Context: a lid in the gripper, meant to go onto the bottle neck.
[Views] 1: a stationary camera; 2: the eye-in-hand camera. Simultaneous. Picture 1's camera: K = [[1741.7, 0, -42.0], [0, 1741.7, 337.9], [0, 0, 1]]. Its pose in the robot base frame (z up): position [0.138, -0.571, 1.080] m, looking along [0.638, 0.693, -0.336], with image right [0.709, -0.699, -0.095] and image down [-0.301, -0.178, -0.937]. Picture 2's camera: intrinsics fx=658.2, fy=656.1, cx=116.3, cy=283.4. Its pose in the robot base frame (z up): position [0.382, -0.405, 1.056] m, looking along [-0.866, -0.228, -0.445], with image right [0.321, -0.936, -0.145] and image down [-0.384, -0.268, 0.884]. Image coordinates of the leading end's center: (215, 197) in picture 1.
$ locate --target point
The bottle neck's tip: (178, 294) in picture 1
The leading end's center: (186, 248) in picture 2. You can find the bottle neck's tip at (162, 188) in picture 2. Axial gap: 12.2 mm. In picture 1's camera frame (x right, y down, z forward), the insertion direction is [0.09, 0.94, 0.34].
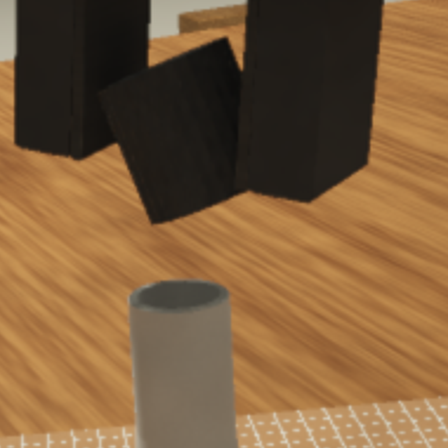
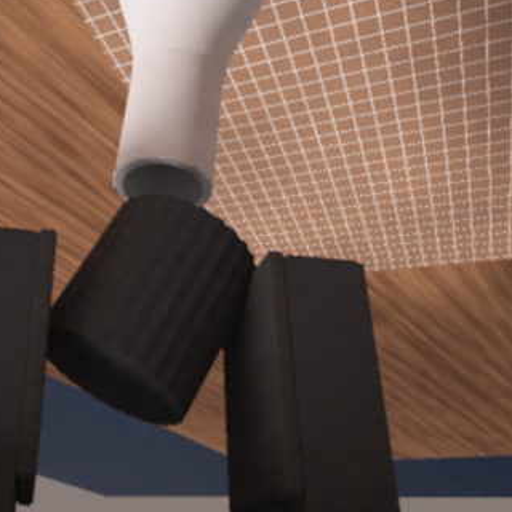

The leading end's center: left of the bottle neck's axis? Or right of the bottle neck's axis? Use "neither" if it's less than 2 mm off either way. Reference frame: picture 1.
Right
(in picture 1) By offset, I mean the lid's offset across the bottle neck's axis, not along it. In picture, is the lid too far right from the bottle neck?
Yes
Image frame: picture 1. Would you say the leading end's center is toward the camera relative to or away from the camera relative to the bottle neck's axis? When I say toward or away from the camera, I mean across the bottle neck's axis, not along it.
Away
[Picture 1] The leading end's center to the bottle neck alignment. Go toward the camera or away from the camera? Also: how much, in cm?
0.39 cm toward
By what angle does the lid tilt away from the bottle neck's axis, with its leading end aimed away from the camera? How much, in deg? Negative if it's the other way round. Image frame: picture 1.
-9.4
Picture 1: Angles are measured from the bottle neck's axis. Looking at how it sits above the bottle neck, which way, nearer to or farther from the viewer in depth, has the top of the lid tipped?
Away from the viewer
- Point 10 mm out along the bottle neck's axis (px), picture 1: (174, 223)
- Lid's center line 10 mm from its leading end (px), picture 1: (187, 128)
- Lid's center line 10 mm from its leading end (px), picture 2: (147, 312)
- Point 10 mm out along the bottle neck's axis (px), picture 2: (153, 251)
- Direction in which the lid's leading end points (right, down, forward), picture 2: [0.49, -0.76, 0.42]
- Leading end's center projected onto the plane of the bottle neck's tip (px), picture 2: (195, 167)
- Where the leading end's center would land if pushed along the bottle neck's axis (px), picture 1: (219, 283)
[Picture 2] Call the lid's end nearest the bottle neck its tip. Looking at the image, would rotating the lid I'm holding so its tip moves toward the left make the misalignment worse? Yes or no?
No
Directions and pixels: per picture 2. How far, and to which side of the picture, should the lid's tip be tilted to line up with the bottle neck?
21.2° to the left
